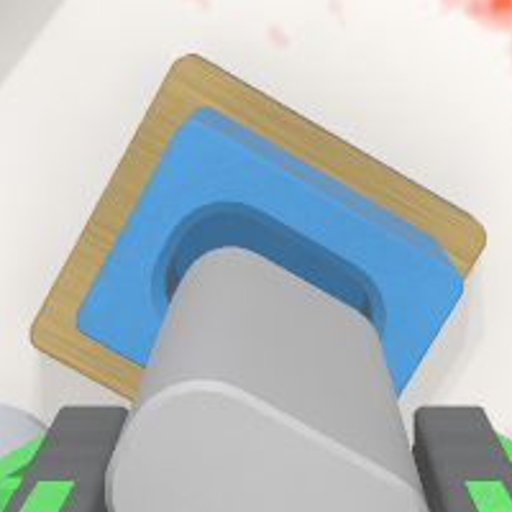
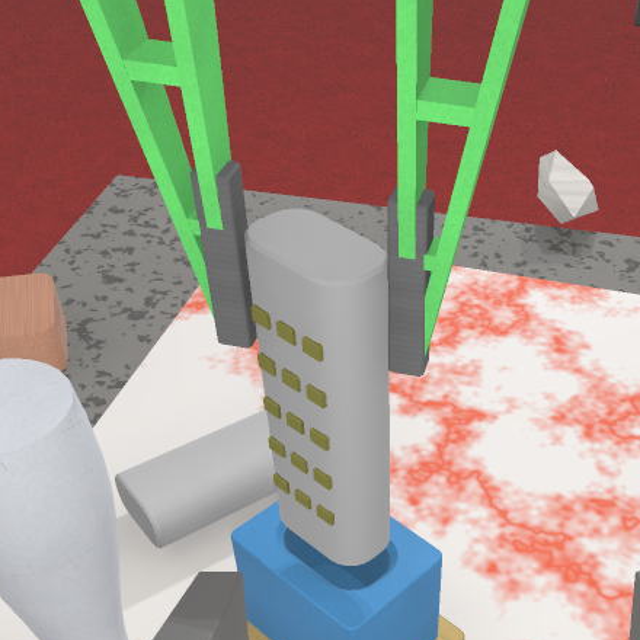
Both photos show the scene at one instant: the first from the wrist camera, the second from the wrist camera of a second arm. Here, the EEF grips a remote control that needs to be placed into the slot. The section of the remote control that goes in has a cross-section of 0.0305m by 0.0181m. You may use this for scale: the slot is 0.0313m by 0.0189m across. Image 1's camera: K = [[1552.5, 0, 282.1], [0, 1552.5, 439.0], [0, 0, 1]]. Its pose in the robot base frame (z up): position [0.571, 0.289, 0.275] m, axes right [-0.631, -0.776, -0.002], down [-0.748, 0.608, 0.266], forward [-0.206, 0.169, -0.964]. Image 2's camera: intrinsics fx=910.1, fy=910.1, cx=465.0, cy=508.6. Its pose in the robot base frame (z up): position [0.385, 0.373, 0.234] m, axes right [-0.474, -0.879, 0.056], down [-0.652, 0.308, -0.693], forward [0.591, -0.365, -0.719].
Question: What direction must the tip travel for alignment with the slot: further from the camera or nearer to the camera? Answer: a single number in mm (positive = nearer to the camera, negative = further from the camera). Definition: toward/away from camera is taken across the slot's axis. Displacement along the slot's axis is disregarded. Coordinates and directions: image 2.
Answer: -2.9
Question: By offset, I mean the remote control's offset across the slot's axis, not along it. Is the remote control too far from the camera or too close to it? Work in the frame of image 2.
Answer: Too close to the camera, by 2.9 mm.
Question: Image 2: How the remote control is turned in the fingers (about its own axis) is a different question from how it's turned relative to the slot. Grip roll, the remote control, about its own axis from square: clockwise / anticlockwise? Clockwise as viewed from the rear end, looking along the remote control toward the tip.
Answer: clockwise
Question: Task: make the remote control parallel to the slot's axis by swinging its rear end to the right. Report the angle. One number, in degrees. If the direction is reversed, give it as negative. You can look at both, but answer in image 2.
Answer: 0
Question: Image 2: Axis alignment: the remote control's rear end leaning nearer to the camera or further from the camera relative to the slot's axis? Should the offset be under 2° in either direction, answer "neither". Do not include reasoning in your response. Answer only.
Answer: neither
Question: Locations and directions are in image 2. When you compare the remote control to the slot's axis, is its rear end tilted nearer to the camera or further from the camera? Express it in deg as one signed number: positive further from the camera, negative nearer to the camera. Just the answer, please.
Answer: 0
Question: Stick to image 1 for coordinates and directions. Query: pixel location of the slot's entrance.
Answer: (268, 303)
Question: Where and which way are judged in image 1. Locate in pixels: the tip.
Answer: (274, 336)
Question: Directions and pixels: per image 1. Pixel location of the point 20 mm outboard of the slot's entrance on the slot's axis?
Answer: (267, 330)
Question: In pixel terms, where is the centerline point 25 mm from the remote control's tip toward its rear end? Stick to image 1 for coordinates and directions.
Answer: (273, 376)
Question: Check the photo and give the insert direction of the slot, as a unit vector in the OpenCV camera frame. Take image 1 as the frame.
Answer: [0.00, -0.27, 0.96]
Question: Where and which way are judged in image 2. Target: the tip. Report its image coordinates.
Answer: (334, 526)
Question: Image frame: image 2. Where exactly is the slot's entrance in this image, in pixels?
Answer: (336, 544)
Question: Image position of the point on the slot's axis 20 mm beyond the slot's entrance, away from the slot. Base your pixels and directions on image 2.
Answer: (332, 491)
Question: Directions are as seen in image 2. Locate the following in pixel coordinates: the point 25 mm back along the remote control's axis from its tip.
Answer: (330, 455)
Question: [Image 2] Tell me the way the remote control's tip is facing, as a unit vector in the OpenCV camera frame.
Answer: [-0.06, 0.69, 0.72]
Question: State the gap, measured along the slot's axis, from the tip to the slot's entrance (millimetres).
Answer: 10.2 mm
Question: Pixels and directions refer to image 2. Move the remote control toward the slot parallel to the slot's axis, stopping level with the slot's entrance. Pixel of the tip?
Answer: (336, 552)
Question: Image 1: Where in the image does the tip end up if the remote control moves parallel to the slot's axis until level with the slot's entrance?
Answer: (275, 322)
